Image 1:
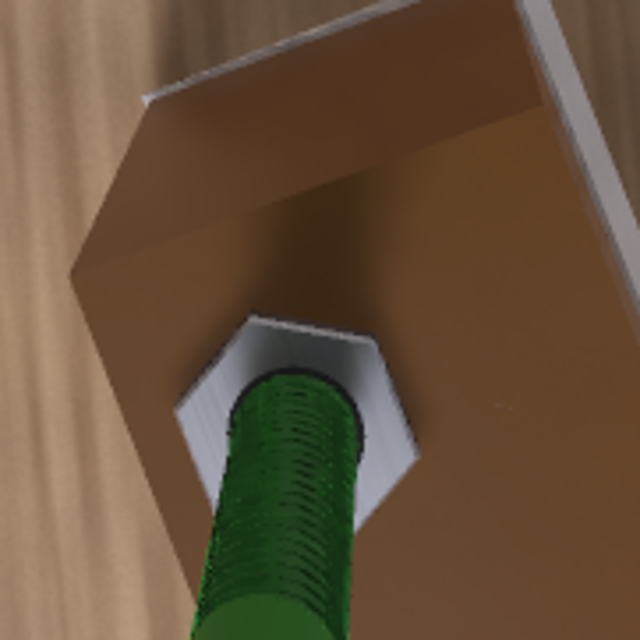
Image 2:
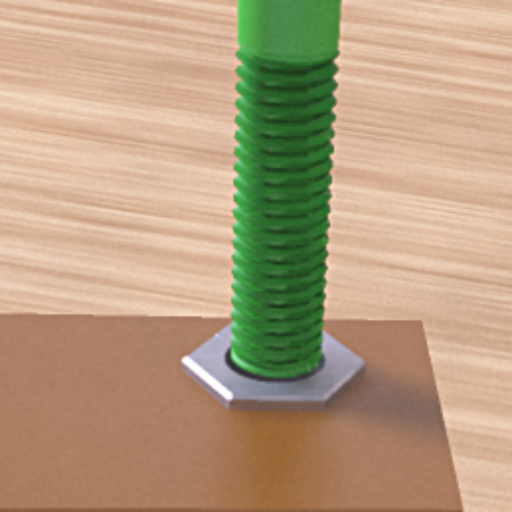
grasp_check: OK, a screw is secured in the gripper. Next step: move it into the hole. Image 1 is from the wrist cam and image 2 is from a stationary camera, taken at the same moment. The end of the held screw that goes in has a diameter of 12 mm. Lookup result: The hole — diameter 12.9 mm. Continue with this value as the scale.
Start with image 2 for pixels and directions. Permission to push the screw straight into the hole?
Yes. It's lined up and straight, so push it straight in.
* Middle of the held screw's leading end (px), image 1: (295, 434)
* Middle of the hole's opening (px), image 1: (295, 435)
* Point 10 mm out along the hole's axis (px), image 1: (290, 485)
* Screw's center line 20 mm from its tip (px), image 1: (282, 539)
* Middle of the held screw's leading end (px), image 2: (276, 357)
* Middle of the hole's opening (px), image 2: (275, 358)
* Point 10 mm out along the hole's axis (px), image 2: (276, 286)
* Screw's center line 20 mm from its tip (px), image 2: (281, 208)
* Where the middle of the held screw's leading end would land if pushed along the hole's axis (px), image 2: (276, 358)
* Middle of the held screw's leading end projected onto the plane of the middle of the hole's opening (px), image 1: (295, 433)
